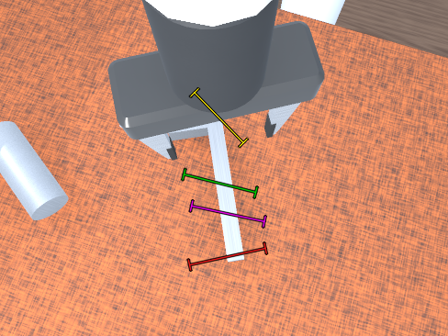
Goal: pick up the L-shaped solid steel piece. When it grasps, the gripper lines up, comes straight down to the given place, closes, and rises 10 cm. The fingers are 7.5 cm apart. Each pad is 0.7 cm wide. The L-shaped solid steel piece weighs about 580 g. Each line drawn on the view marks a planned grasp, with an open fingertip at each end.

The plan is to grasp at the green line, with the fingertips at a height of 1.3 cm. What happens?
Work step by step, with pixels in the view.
Open fingertips: [183, 174] and [255, 192]
Way in: clear.
The fingers overlap it by 1.1 cm from their tips.
Width at the pads: 1.9 cm
Once gripped, the pads press on it about 20° from head-on.
Weight: about 580 g
Center of mass: [216, 172], 1.4 cm horizontally from the middle of where it's gripped
That's more twist than the pads can resist.
Answer: It swings in the fingers, since they grip too far from its center of mass.
